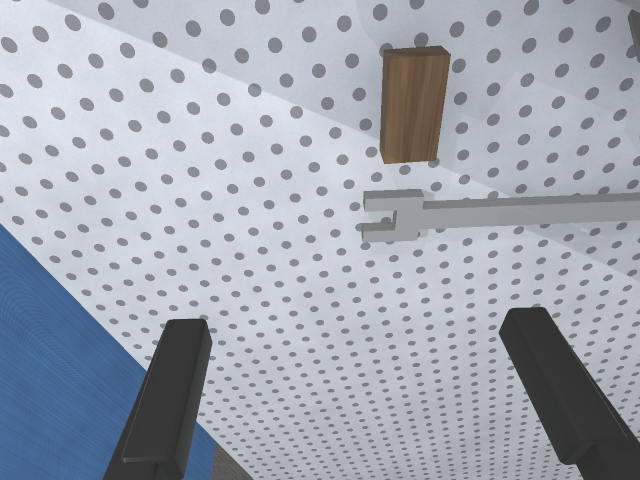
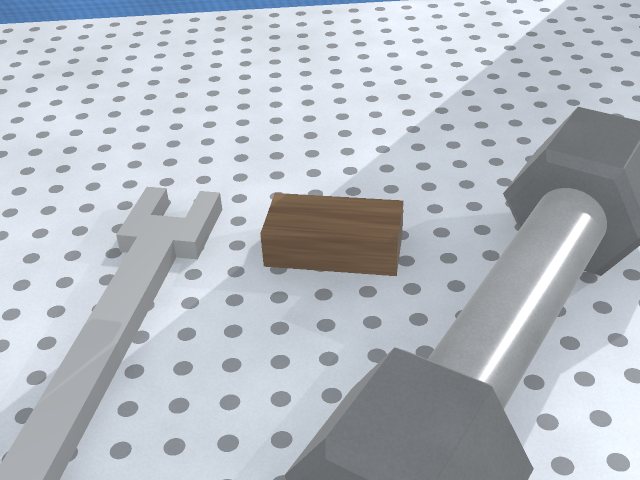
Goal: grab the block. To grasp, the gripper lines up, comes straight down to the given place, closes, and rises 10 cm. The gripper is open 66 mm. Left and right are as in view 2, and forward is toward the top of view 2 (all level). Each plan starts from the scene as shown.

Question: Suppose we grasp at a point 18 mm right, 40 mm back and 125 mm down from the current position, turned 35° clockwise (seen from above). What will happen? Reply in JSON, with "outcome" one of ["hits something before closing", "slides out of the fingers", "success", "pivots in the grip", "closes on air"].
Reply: {"outcome": "slides out of the fingers"}

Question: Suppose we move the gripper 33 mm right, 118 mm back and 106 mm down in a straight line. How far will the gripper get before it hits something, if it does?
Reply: About 134 mm

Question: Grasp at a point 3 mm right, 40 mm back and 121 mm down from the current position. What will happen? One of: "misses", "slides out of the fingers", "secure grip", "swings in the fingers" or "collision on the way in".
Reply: secure grip

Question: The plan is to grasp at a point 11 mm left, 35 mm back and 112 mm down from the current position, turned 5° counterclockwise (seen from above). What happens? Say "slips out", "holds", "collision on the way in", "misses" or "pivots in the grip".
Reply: misses

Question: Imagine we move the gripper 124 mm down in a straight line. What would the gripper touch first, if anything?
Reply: The block

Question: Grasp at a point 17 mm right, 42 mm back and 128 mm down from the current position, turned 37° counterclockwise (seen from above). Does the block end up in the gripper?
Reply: No.

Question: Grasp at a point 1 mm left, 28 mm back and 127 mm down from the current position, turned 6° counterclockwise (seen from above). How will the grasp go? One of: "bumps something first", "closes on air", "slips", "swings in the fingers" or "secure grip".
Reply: secure grip

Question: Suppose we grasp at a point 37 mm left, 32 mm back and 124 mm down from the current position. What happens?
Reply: The fingers miss it, and close on air.

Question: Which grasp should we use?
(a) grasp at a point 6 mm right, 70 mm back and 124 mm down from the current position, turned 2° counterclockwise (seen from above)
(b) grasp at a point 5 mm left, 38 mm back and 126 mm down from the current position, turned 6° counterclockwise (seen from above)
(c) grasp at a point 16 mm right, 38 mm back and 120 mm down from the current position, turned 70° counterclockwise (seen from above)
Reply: (b)

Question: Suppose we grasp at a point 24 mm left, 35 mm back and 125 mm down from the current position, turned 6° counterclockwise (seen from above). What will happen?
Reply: It's held firmly, and lifts cleanly.
